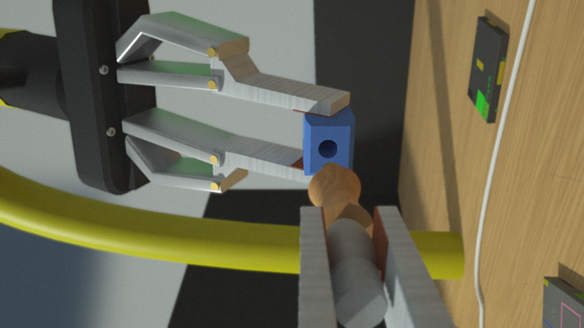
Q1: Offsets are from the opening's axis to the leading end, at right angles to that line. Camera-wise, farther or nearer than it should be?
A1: Farther

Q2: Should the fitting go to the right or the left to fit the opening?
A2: It should go to the right.

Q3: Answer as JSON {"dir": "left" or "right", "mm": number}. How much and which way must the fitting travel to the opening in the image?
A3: {"dir": "right", "mm": 1}
